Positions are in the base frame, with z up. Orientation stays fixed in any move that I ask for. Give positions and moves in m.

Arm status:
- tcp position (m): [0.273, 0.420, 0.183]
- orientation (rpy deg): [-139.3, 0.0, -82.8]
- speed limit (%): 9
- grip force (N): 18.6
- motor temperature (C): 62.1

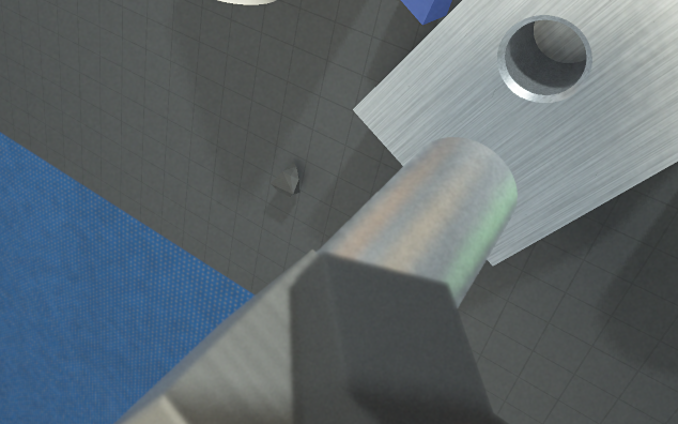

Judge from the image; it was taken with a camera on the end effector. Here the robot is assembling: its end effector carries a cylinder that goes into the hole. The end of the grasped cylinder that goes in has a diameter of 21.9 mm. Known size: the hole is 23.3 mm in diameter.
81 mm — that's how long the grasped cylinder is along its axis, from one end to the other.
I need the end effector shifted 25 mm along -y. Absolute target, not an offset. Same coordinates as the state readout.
[0.273, 0.395, 0.183]

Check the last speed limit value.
9%
